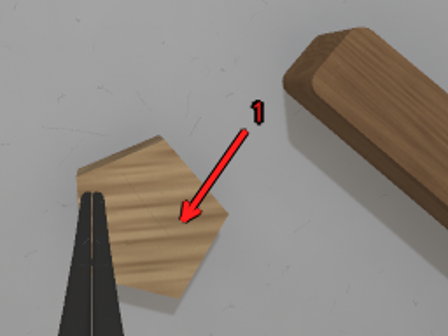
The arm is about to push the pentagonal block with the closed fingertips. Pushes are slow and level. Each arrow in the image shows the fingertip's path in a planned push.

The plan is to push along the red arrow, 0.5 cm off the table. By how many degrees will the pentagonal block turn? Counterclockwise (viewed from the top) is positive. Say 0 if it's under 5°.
-30
